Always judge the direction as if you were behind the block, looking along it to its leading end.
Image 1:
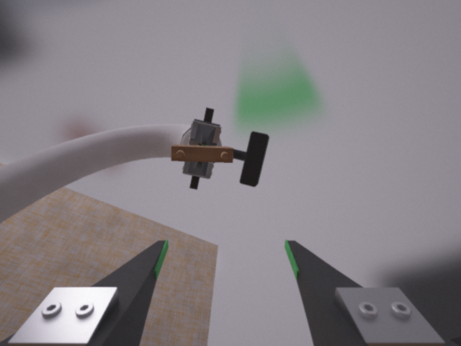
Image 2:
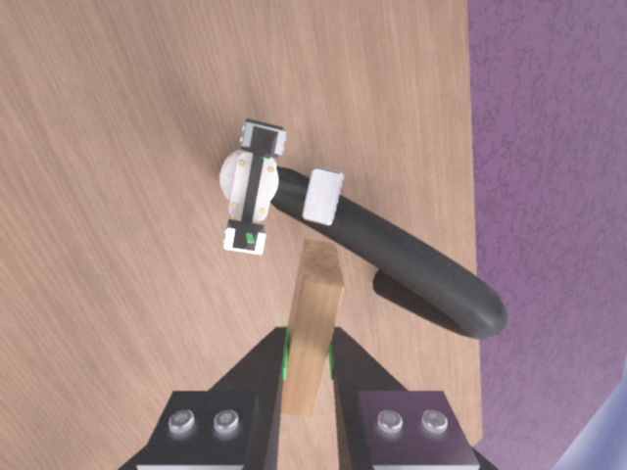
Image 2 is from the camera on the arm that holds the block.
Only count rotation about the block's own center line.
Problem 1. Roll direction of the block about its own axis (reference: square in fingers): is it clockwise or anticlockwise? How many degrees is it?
Clockwise, 10 deg
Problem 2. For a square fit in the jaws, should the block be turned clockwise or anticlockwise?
Anticlockwise
